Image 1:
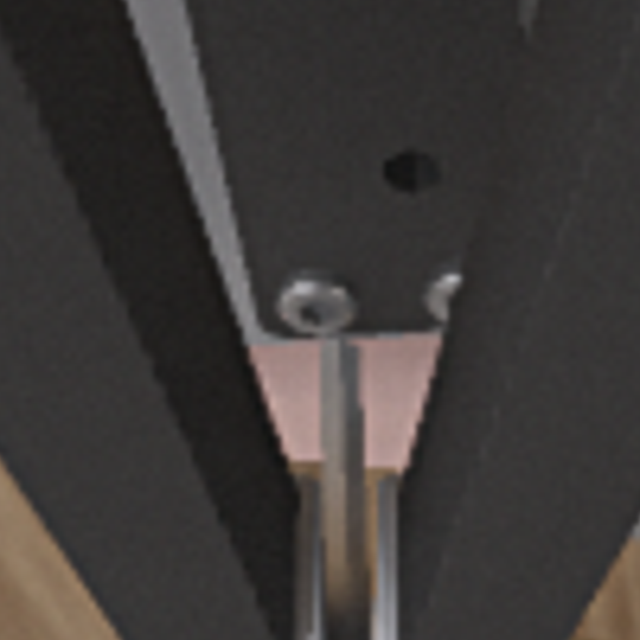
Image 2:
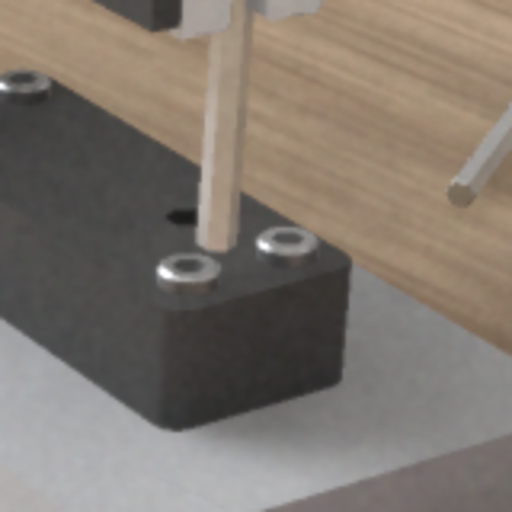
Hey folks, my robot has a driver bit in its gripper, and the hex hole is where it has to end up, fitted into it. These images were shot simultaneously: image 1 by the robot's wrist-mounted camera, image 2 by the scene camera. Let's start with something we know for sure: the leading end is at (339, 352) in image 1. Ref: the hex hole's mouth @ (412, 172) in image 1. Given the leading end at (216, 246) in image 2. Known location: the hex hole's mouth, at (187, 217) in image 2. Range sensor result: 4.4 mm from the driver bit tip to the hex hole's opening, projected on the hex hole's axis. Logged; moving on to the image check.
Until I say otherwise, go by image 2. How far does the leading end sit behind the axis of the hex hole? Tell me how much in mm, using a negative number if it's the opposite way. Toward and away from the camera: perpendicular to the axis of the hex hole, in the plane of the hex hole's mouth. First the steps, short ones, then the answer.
Image 2: leading end at (216, 246), hex hole at (187, 217)
Image 1: leading end at (339, 352), hex hole at (412, 172)
Let g be the gap along the axis, d the offset away from image 2's camera, and s the offset to the right in image 2
s ≈ 3.1 mm
In image 2 it looks -2.8 mm out along the axis: 0.91 g + 0.41 d = -2.8
In image 1 it looks 13.9 mm out along the axis: 0.73 g - 0.58 d + 0.36 s = 13.9
Solving: g = 4.4 mm, d = -16.5 mm
Final answer: -16.5
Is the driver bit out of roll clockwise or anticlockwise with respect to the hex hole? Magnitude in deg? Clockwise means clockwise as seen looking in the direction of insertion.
Can't tell exactly from this view: probably between 34° clockwise and 1° anticlockwise. I'd look again from closer, or from another side.
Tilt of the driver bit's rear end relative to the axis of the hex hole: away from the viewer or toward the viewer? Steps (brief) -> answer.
Leading end at (216, 246)
20 mm back along its center line: (230, 54)
If it were straight, that would be at (227, 58)
The difference has a component of 4.3 px away from the viewer
At about 3.91 px/mm, that's 4.3 / 3.91 = 1.1 mm
Its rear end leans asin(1.1 / 20) = 3° that way, so its leading end points toward the viewer
Final answer: away
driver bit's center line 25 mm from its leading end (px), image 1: (348, 606)
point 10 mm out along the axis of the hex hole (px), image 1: (412, 277)
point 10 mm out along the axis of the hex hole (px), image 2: (192, 128)
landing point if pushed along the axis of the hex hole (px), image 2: (213, 286)
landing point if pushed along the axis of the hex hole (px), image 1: (340, 309)
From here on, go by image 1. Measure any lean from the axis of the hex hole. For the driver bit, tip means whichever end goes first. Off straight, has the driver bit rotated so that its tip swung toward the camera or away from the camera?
Away from the camera
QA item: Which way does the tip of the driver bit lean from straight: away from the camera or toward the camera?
The tip leans 2° away from the camera.
